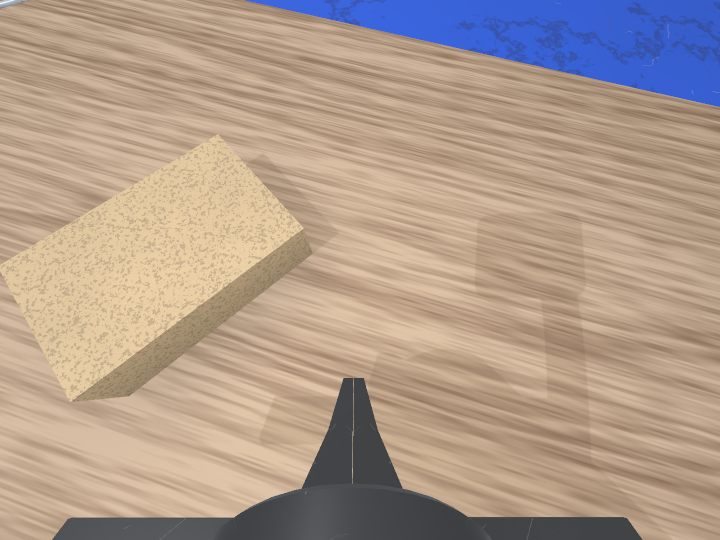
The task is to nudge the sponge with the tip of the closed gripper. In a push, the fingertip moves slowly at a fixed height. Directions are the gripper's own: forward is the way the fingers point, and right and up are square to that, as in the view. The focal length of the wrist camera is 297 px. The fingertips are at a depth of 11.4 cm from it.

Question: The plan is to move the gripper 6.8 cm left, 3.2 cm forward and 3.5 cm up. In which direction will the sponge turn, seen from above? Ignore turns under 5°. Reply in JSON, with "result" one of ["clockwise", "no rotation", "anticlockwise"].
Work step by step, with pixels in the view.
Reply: The push goes from (353, 391) to (197, 272).
In the view, it goes mostly left.
The center of mass is at (175, 259). Projected to the push's height, it's at (161, 250).
The push's line passes through the center of mass.
Pushing left, through the center of mass, slides it with almost no turn.
Answer: {"result": "no rotation"}
